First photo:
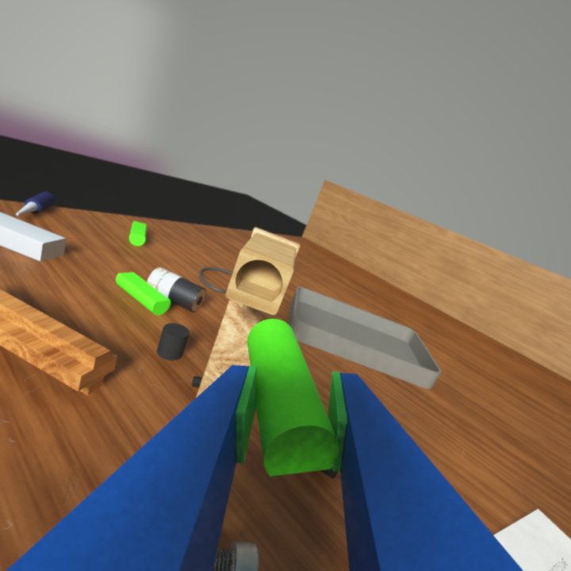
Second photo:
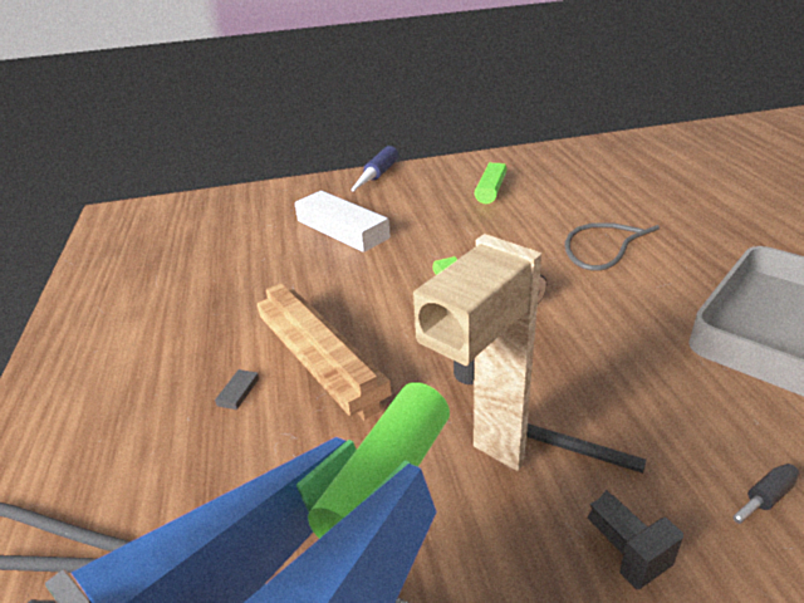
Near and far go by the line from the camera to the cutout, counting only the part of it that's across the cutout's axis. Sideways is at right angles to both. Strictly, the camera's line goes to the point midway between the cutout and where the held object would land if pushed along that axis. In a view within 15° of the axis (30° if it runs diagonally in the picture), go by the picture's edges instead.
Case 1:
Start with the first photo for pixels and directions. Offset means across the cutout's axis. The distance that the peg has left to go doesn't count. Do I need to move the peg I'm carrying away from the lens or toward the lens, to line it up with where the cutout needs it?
I need to move it toward the lens.
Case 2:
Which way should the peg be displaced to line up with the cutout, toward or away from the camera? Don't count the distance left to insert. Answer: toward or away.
toward
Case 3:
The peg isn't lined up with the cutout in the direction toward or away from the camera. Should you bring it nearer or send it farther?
Nearer
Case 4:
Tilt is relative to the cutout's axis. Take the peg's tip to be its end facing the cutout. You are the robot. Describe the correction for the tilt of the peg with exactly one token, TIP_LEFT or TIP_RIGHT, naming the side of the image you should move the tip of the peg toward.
TIP_RIGHT
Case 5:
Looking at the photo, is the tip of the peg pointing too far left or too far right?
It's pointing too far left.
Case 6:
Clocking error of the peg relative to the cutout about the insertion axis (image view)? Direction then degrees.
CCW 18 deg
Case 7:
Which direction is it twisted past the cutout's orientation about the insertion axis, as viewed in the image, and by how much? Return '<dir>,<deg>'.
counterclockwise,18
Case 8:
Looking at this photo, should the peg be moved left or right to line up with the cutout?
It should be moved left.
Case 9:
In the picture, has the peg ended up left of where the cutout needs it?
No
